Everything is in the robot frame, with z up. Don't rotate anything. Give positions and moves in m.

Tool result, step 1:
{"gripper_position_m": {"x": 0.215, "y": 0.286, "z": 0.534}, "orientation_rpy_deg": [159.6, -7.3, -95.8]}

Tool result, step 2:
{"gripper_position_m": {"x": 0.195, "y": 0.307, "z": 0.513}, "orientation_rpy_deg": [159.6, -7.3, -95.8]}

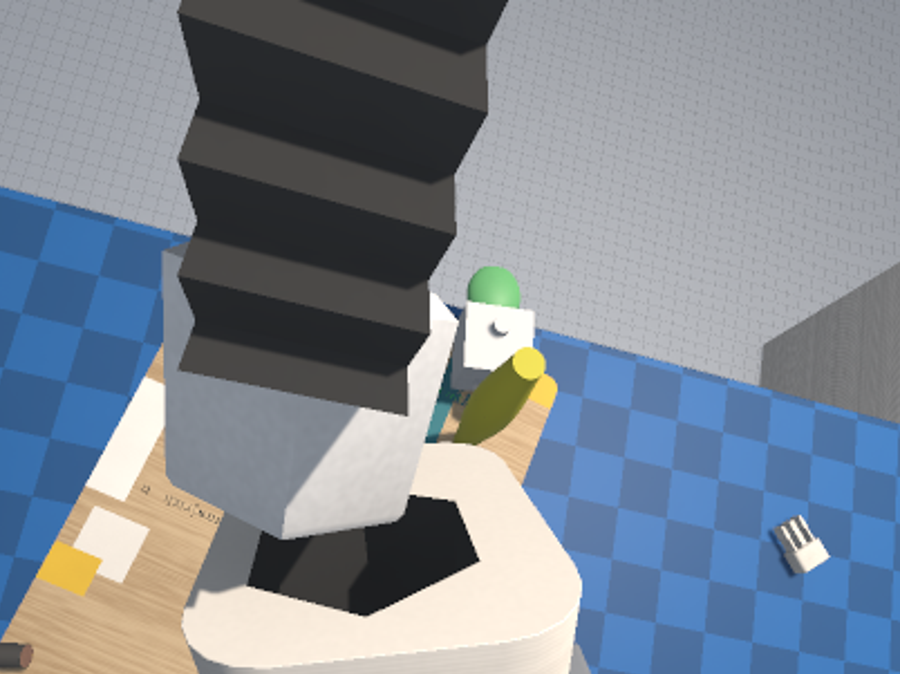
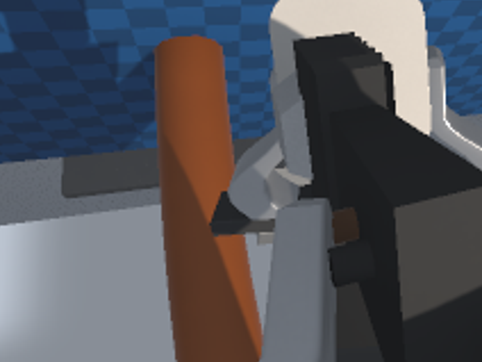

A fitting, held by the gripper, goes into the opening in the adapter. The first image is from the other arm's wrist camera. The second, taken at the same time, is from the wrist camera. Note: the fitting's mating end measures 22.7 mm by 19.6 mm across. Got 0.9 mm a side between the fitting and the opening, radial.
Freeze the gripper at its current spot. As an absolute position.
{"x": 0.195, "y": 0.307, "z": 0.513}
